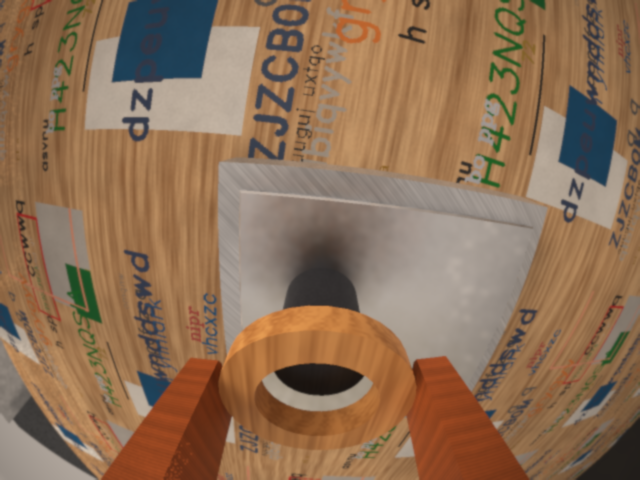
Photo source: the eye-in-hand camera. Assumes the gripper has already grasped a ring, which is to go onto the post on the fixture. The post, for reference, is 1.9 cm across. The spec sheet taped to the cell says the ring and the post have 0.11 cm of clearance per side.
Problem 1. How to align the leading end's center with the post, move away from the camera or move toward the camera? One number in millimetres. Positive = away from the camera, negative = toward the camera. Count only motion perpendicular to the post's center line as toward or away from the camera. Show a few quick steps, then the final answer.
Leading end at (317, 379), post at (320, 366)
Gap along the axis ≈ 3.8 mm
Pushed straight on, it lands at (318, 365)
Its miss has a component of 1.2 px toward the camera
Scale that way ≈ 3.51 px/mm
Offset = 1.2 / 3.51 = 0.3 mm
Answer: +0.3
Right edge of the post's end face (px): (368, 366)
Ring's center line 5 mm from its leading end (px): (317, 399)
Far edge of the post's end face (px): (319, 395)
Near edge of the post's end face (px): (321, 329)
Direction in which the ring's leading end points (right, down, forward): [0.01, -0.35, 0.94]
